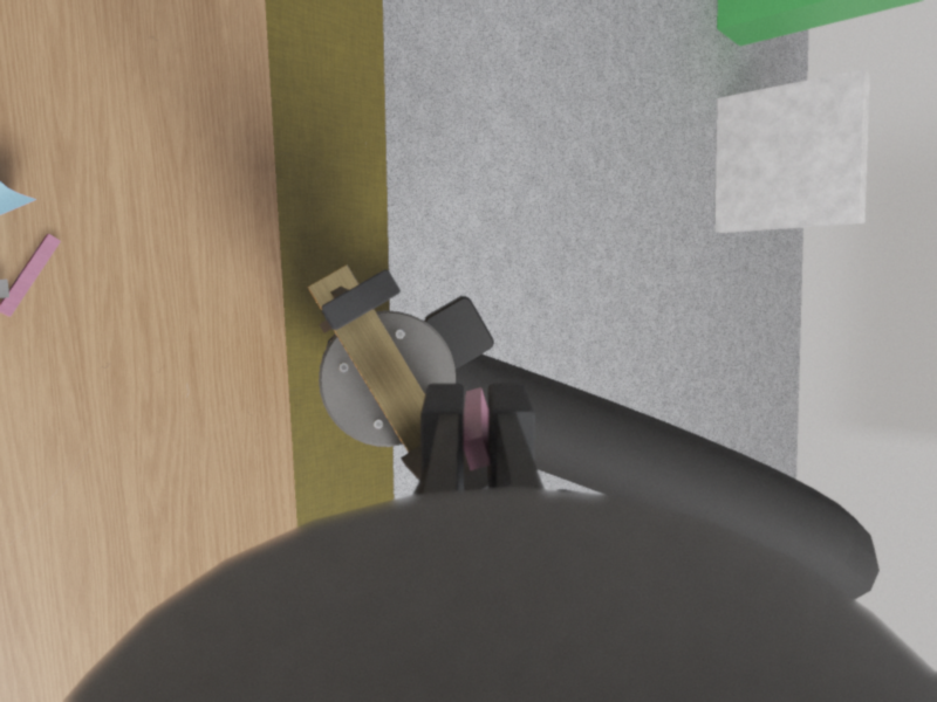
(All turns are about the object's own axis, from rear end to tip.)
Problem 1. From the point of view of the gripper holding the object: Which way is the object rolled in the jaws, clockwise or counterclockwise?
Counterclockwise
